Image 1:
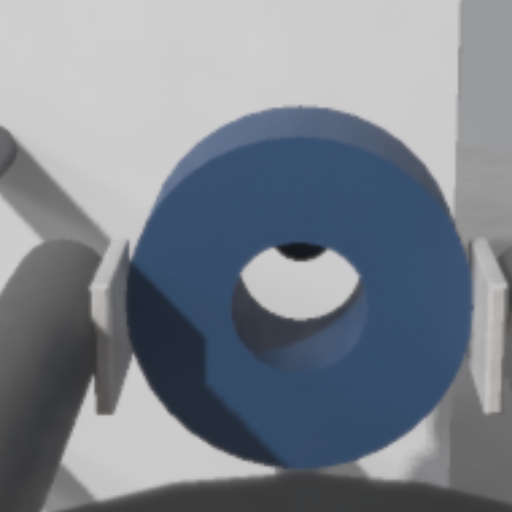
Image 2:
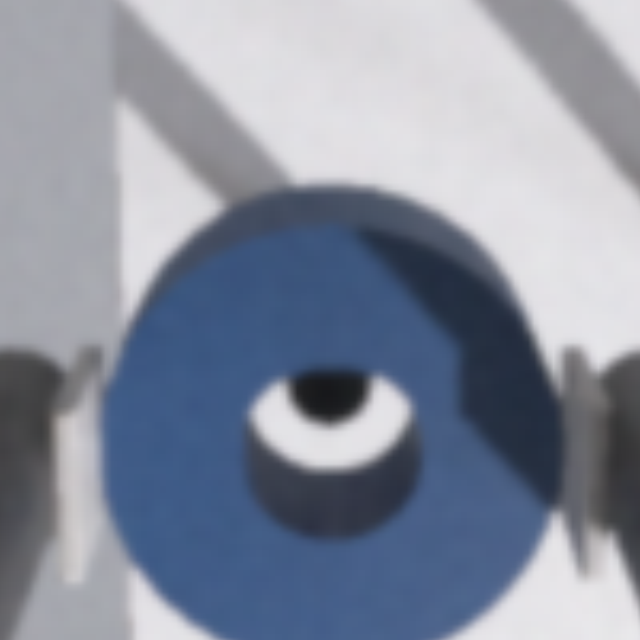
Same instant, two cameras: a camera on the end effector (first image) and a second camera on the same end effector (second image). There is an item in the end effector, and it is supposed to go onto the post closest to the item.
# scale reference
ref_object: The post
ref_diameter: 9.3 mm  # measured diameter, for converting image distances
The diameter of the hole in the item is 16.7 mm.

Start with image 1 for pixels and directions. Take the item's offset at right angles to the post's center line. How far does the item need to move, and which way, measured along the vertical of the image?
2.1 mm toward the top
